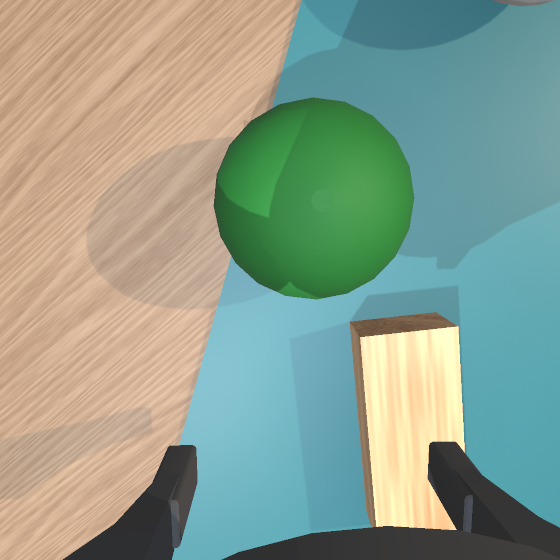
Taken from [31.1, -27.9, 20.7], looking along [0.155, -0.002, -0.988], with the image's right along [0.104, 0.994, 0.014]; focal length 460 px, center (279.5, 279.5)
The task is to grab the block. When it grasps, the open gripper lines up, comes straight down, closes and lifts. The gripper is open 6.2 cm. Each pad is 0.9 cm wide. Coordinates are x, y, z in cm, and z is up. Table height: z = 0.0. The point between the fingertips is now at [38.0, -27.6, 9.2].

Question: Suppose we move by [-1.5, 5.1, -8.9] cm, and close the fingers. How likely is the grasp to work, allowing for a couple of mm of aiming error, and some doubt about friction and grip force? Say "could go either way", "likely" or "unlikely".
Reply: could go either way

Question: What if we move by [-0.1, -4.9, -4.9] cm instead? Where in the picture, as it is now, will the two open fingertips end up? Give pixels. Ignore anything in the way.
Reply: [88, 401] and [254, 399]

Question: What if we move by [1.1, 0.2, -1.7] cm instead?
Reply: [216, 465] and [417, 462]

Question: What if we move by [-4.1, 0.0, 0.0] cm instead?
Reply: [175, 315] and [418, 312]

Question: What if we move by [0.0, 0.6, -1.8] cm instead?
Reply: [225, 430] and [427, 427]

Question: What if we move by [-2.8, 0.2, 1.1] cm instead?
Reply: [182, 379] and [444, 375]

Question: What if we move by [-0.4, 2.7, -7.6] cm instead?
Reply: [288, 352] and [431, 350]

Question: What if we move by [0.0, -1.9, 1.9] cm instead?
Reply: [102, 518] and [374, 513]

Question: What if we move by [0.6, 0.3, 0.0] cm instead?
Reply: [211, 482] and [439, 479]
